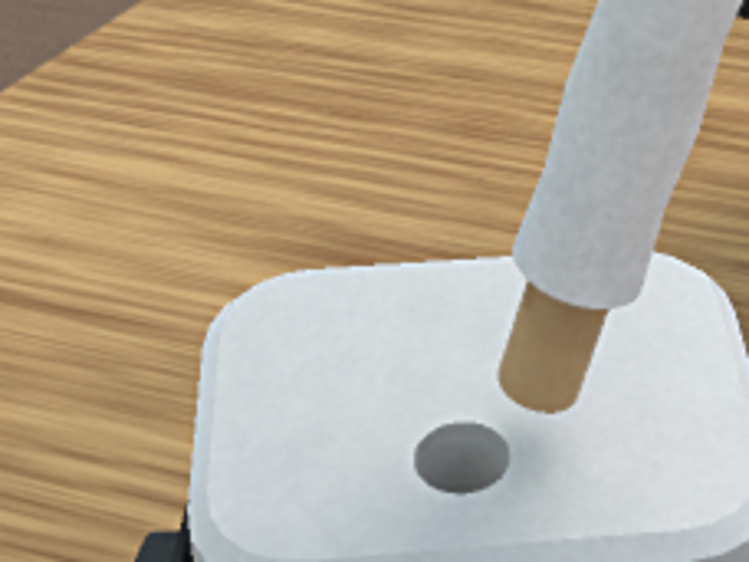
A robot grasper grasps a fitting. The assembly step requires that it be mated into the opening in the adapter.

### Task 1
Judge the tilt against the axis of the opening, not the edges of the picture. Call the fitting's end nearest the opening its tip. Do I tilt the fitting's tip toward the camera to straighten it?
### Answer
No.

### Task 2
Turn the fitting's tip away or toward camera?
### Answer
away

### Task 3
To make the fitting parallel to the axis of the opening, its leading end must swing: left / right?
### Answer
right

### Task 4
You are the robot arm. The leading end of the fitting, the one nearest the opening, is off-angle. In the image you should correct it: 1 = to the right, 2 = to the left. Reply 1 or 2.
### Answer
1

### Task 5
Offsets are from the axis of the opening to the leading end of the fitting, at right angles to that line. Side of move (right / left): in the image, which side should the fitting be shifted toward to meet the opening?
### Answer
Left

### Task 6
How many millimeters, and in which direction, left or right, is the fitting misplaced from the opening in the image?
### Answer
5 mm, right

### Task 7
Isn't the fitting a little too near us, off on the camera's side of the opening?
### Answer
No

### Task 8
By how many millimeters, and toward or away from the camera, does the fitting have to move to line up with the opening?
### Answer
2 mm toward the camera.

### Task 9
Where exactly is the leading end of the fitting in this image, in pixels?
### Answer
x=537, y=386

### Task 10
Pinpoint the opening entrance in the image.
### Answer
x=462, y=457

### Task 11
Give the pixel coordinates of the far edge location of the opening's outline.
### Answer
x=462, y=422

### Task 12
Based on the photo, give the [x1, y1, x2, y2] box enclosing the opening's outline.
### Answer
[413, 422, 510, 493]

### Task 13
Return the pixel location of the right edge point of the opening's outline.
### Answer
x=510, y=456

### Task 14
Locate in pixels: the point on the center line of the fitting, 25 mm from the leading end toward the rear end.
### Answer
x=642, y=78

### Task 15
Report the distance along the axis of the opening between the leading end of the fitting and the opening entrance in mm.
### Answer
4 mm

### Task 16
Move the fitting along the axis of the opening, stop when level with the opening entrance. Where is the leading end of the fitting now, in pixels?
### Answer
x=536, y=430
